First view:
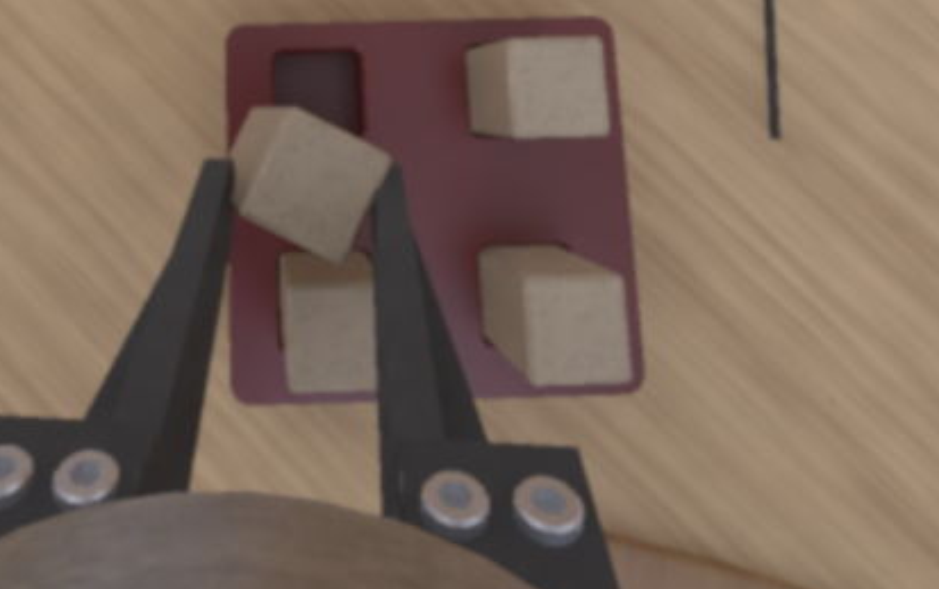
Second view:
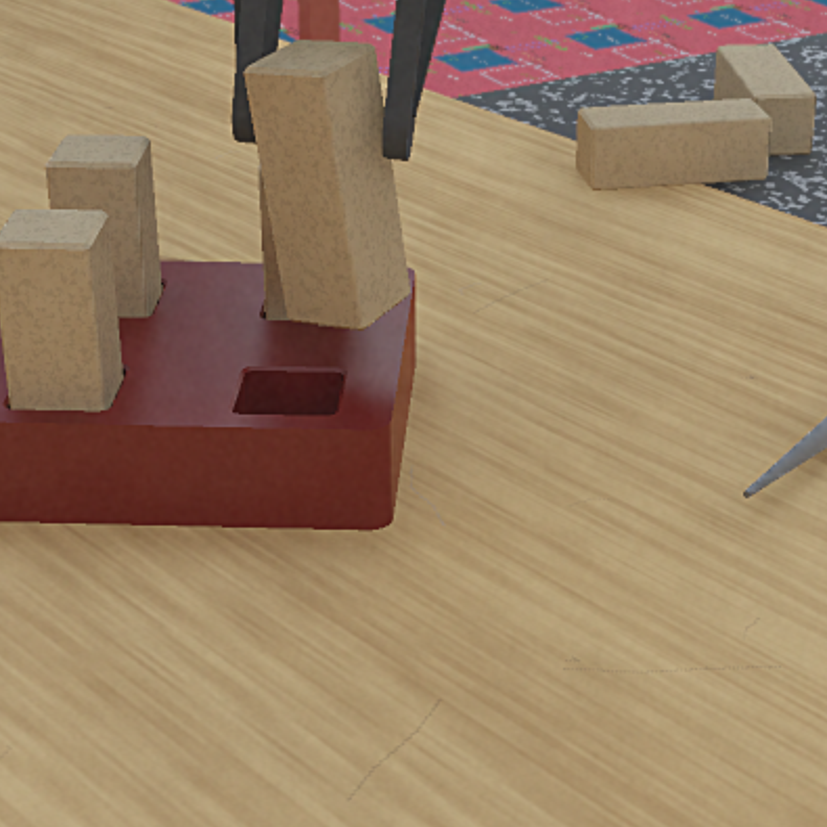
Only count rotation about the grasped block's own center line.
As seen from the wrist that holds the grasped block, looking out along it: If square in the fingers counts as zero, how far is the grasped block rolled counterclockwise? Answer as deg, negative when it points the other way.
-25

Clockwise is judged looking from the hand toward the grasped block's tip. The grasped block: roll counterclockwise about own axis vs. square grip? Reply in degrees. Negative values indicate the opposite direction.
-25

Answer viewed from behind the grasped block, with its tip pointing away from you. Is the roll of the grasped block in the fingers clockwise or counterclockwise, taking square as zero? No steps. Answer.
Clockwise
